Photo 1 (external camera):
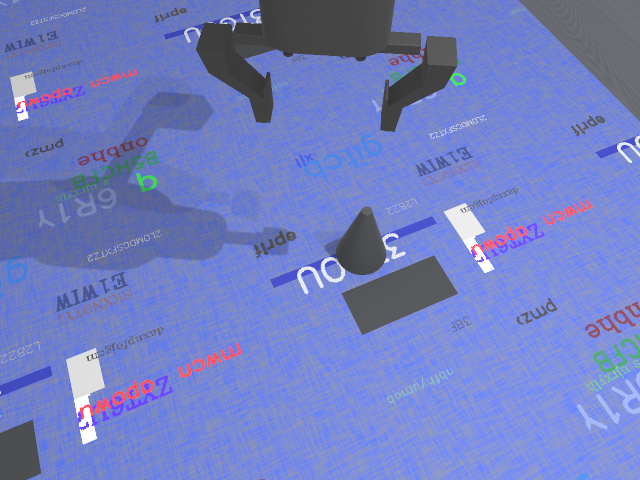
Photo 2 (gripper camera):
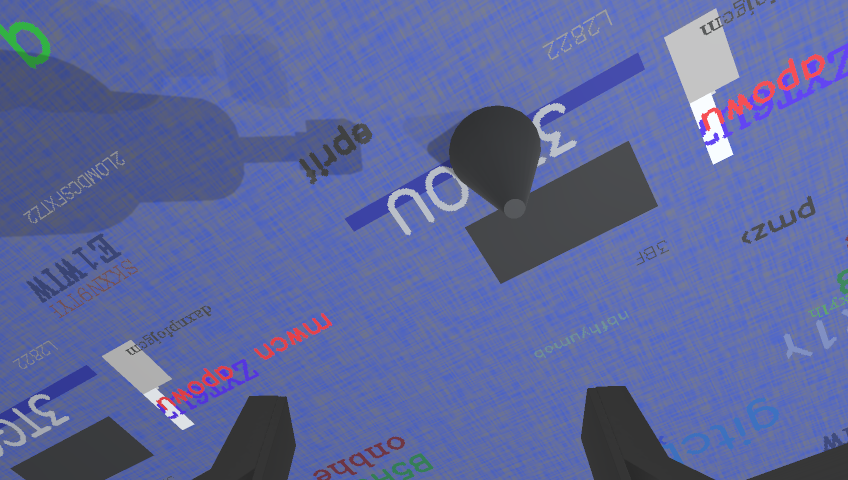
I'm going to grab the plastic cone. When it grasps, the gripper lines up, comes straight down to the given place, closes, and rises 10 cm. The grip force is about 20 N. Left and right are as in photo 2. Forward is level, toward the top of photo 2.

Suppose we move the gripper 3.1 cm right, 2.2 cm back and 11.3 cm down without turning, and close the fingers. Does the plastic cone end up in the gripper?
No.

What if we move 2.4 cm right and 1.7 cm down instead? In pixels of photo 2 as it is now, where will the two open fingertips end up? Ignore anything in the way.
[403, 368] and [664, 361]

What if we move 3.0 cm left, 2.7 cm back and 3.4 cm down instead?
[222, 401] and [438, 395]
